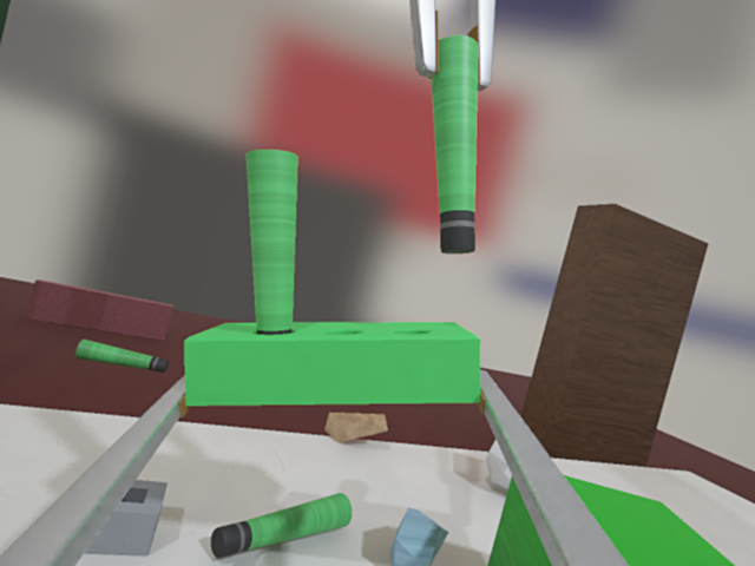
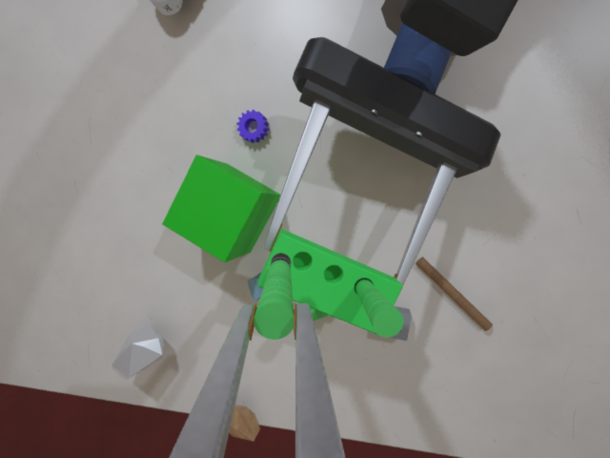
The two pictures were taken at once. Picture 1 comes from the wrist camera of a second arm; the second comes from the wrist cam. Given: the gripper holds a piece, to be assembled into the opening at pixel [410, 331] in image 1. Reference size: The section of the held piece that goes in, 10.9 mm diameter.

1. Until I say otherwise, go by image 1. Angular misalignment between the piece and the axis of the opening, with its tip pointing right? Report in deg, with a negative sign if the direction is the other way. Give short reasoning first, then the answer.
Tip at x=457, y=251
50 mm back along its center line: x=454, y=96
If it were straight, that would be at x=458, y=89
The difference has a component of 3.3 px left
At about 3.23 px/mm, that's 3.3 / 3.23 = 1.0 mm
Its tail end leans asin(1.0 / 50) = 1° that way, so its tip points right
Final answer: 1

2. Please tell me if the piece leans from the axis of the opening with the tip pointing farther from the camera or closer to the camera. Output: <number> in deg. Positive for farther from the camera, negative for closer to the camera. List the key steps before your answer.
If it were straight, the piece would be seen about 92° from end-on
It's seen about 98° from end-on
Its tail end leans 98 - 92 = 6° farther from the camera, so its tip points closer to the camera
Final answer: -6

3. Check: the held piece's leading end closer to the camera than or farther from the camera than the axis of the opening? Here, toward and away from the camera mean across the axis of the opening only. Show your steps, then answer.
Image 1: tip at x=457, y=251, opening at x=410, y=331
Image 2: tip at x=281, y=262, opening at x=302, y=261
Let g be the gap along the axis, d the offset away from image 1's camera, and s the offset to the right in image 1
s ≈ 14.6 mm
In image 1 it looks 24.9 mm out along the axis: 0.99 g + 0.14 d - 0.01 s = 24.9
In image 2 it looks -11.6 mm across the axis (right is positive): -0.71 d - 0.71 s = -11.6
Solving: g = 25.1 mm, d = 1.7 mm
Final answer: farther
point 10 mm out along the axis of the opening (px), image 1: x=410, y=299
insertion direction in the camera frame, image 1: [0.00, 1.00, 0.05]
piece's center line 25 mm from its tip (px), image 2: x=279, y=279
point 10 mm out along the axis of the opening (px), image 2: x=303, y=265
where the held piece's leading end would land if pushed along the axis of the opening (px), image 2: x=281, y=251
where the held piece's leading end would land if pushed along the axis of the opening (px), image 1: x=457, y=331

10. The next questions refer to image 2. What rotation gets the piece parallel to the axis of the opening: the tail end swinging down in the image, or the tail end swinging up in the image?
up

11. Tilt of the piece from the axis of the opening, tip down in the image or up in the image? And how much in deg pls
6 degrees up

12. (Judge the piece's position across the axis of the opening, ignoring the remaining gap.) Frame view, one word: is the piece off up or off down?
up
